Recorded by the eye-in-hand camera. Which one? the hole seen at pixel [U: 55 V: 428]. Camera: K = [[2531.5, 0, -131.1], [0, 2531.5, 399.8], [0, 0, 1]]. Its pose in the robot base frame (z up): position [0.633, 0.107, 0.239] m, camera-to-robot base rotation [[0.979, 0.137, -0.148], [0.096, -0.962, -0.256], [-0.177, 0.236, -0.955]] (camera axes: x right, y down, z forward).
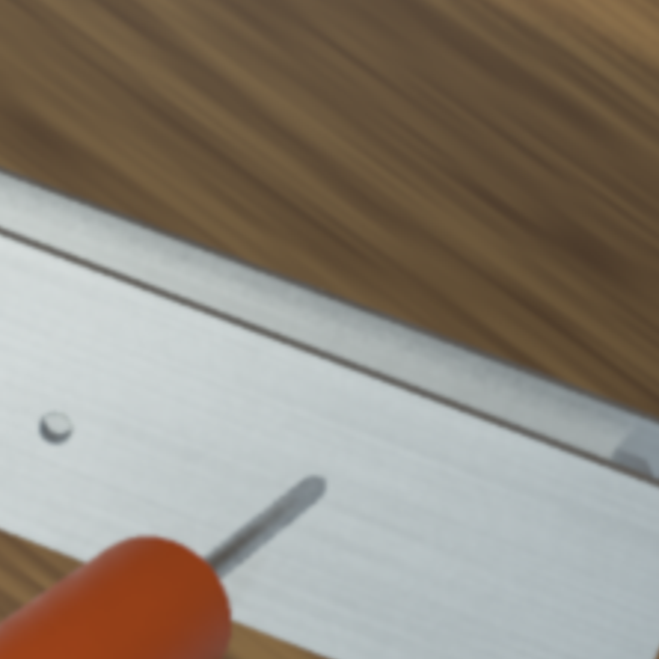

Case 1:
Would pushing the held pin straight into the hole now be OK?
No. Swing the held pin's rear end 16° to the right, pivoting on its tip. Move the held pin 2.27 cm to the left and 0.05 cm toward the top of the picture. Then push it straight in.
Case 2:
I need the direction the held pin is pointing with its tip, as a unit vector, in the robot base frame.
[0.28, 0.01, -0.96]
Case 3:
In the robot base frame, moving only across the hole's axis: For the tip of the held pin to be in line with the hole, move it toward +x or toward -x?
-x
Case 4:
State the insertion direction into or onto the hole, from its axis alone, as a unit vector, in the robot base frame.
[0.00, 0.00, -1.00]
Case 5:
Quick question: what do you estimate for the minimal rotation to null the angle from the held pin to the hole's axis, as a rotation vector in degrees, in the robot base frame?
[-1, 16, 0]
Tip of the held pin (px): [324, 479]
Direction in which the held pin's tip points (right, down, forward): [0.44, -0.20, 0.87]
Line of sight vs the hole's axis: 16°
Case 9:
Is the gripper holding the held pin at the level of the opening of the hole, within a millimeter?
No
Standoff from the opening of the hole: 1.03 cm
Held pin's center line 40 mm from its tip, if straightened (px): [321, 642]
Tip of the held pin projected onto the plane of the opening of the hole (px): [325, 446]
